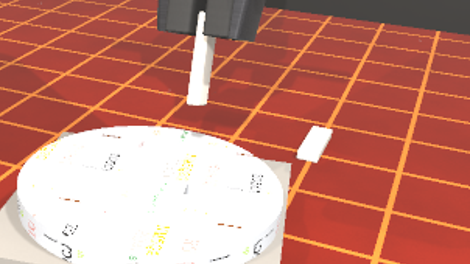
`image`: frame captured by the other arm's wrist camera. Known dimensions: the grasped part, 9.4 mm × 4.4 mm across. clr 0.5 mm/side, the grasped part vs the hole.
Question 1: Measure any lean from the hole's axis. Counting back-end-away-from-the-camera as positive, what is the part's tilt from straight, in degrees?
18.2 degrees
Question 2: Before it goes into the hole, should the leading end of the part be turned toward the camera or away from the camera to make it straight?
away
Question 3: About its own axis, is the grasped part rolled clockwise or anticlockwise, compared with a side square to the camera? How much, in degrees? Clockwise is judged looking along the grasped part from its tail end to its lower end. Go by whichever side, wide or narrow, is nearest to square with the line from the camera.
18.3 degrees clockwise
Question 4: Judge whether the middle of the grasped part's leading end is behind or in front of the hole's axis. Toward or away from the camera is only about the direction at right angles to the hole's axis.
Behind
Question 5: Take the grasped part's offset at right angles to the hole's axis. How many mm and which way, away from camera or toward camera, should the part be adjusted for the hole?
10.6 mm toward the camera.
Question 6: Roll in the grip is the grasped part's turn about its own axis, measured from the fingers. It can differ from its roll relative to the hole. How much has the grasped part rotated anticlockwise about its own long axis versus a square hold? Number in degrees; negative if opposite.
0.0
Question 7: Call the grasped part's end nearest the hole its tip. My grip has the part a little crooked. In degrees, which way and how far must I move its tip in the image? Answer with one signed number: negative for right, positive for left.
-2.9°
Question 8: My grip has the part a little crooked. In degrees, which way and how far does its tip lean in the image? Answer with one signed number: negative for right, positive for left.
2.9°
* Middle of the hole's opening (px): (193, 188)
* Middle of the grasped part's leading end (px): (196, 104)
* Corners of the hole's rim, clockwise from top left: (188, 180), (203, 182), (198, 196), (183, 194)
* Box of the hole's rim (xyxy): [183, 180, 203, 196]
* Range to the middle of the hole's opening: 25.4 cm
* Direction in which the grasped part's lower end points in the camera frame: [-0.12, 0.98, 0.15]
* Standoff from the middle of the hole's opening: 26.8 mm
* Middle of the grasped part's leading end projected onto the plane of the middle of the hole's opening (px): (190, 173)
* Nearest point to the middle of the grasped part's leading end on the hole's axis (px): (199, 117)
